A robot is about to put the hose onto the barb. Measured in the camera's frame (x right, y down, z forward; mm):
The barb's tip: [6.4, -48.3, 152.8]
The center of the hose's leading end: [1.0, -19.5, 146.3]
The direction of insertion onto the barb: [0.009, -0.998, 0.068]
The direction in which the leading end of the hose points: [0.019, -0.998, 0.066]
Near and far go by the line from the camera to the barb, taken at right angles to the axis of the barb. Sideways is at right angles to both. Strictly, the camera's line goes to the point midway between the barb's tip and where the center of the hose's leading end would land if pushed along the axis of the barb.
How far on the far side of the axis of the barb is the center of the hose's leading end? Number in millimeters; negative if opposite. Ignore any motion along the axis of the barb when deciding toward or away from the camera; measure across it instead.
-5
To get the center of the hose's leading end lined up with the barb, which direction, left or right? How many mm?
right, 5 mm
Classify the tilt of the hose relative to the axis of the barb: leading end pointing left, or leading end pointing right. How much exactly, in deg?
right, 1°
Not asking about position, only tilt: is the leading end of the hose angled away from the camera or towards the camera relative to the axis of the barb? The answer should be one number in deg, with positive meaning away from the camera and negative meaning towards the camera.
0
